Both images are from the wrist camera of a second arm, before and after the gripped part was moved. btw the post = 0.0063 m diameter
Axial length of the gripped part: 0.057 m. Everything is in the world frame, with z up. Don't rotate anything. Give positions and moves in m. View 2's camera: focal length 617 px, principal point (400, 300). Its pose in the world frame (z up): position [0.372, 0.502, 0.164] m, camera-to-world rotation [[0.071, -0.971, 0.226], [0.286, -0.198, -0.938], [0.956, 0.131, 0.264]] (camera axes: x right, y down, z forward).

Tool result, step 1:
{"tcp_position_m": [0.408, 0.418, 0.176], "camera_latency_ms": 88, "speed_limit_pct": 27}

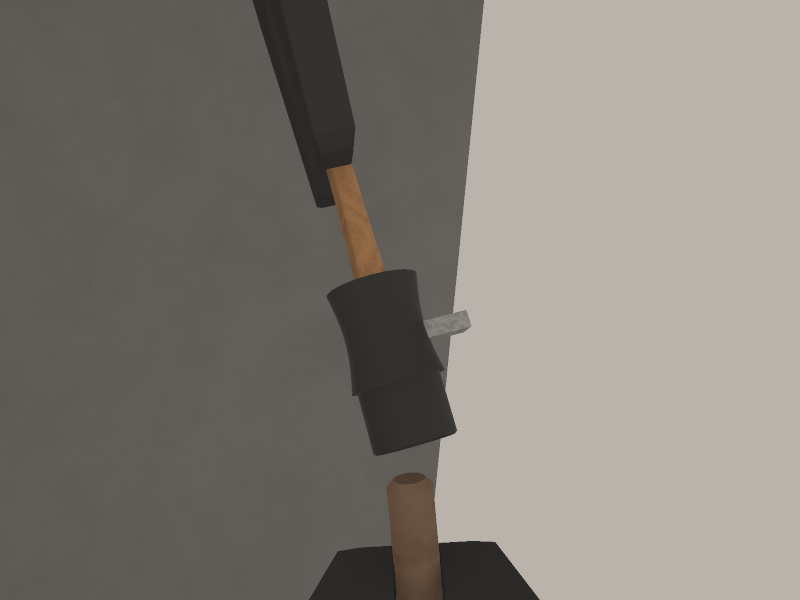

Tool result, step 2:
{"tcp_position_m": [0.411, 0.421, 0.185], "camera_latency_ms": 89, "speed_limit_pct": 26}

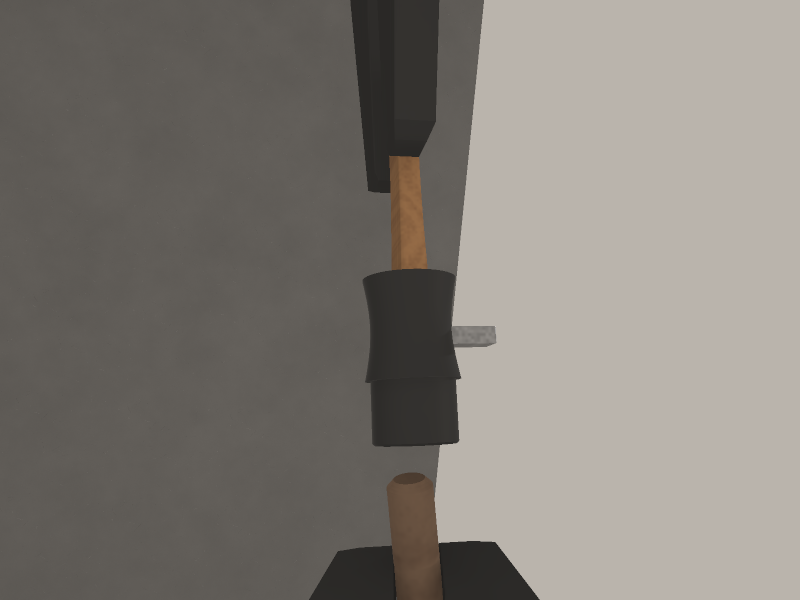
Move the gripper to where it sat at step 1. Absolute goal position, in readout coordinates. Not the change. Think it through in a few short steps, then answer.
Now at [0.411, 0.421, 0.185]
Move by [-0.003, -0.003, -0.009]
x: 0.411 - 0.003 = 0.408
y: 0.421 - 0.003 = 0.418
z: 0.185 - 0.009 = 0.176
Final answer: [0.408, 0.418, 0.176]
